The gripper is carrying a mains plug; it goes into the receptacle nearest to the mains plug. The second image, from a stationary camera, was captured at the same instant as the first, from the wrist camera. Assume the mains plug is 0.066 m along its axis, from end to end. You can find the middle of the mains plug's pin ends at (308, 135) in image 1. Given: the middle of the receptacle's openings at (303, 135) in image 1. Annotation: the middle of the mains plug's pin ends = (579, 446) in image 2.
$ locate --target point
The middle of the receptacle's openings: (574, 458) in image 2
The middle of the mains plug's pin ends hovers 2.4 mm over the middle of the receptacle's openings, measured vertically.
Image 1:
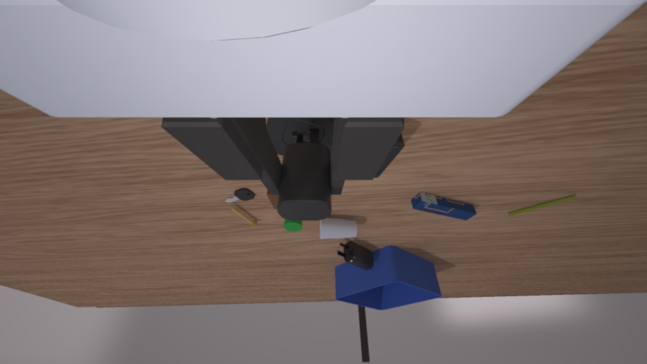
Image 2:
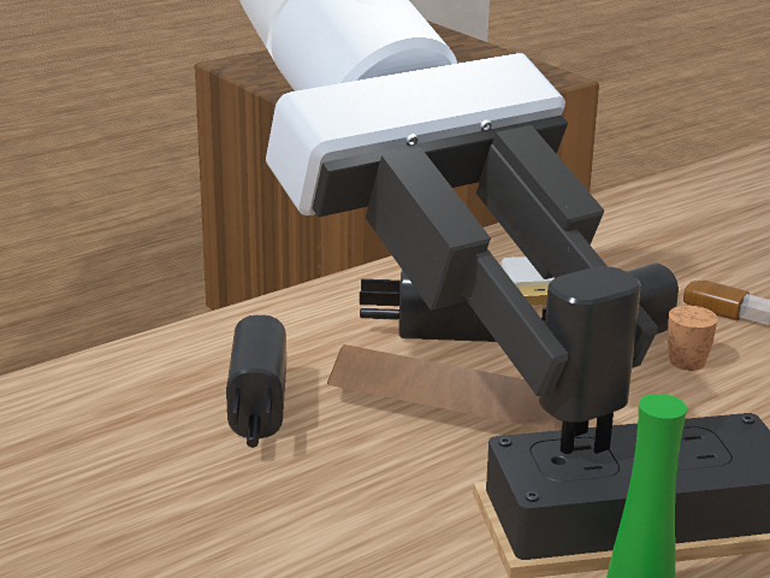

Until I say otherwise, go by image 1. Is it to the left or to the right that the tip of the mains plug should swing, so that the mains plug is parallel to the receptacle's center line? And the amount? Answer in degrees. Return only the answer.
0.1 deg right
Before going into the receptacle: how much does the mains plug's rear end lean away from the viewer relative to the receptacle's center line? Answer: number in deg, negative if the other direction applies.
0.0
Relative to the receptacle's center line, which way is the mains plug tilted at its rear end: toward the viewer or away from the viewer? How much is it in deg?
0.0 deg
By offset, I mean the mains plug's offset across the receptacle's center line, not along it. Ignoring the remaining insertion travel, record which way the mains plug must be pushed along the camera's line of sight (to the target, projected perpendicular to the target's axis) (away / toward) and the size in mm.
Away, 2.8 mm
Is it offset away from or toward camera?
Toward
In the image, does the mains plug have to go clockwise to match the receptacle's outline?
Yes.
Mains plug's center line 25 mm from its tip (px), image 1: (306, 160)
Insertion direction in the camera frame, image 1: [0.00, -0.79, 0.61]
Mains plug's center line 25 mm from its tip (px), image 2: (585, 387)
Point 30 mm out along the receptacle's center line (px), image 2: (581, 386)
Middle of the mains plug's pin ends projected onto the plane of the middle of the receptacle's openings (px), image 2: (578, 452)
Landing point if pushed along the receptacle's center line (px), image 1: (308, 133)
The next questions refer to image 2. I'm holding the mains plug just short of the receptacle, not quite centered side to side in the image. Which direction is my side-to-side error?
Rightward.
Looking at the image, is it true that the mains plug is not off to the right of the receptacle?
No
